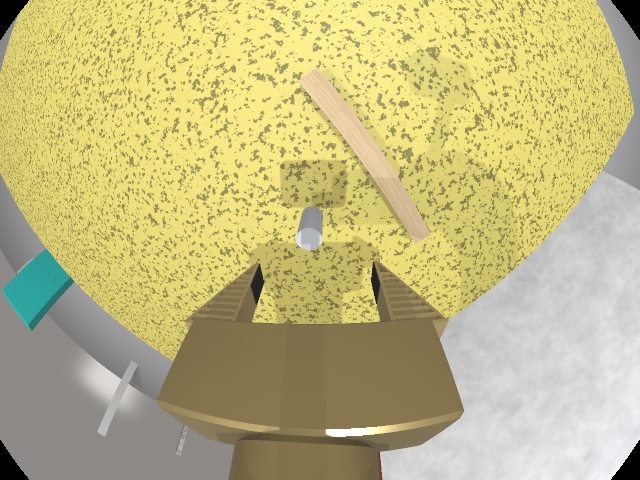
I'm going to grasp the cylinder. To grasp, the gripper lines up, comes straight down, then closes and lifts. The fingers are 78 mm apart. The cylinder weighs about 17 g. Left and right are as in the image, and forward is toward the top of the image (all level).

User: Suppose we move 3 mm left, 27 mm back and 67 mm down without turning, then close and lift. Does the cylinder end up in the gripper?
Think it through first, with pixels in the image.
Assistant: Open fingertips: (277, 253) and (354, 251)
Their height above the table: 26 mm
Way in: clear.
Between the pads: nothing. They close 9 mm to the side of it.
Answer: No

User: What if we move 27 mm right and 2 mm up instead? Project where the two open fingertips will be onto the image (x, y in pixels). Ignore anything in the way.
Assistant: (298, 276) and (408, 272)

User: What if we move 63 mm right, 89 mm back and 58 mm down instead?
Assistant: (340, 304) and (406, 300)

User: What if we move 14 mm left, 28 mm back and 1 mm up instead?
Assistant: (250, 300) and (348, 301)

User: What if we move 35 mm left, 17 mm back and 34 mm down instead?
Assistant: (236, 263) and (322, 262)
